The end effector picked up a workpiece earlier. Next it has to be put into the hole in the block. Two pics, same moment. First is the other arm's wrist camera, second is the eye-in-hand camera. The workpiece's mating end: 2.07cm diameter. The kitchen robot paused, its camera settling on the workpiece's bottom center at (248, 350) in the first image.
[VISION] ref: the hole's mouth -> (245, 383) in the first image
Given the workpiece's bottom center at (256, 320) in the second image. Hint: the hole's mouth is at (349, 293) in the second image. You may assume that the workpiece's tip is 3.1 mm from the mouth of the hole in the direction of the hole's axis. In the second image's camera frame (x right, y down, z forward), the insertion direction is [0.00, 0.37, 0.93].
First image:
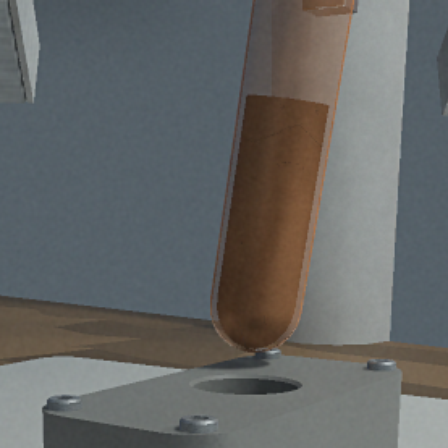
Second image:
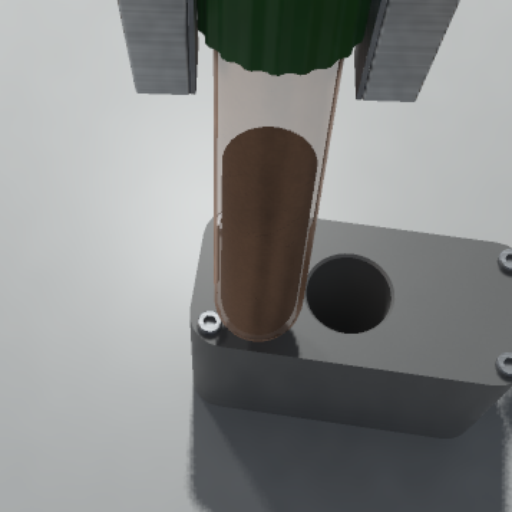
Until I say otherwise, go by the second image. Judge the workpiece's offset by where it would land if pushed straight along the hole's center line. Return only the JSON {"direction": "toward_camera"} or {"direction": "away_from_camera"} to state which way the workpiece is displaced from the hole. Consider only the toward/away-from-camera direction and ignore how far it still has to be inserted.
{"direction": "toward_camera"}
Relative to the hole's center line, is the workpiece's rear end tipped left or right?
Left
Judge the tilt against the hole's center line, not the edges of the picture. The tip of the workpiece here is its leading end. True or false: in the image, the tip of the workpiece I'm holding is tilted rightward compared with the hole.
True
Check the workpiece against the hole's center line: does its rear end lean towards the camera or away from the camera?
Away
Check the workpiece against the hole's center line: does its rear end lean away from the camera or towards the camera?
Away
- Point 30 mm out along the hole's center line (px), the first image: (248, 233)
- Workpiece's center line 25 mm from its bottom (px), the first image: (266, 239)
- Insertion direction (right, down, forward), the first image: [0.00, 0.97, 0.22]
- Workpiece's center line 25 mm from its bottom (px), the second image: (261, 257)
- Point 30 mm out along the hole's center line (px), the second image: (371, 230)
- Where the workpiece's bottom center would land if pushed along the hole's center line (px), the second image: (255, 325)
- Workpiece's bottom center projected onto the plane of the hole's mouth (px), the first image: (248, 364)
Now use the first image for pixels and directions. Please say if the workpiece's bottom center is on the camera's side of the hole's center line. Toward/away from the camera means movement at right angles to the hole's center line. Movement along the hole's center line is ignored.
No
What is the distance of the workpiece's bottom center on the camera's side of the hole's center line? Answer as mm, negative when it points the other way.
-25.2
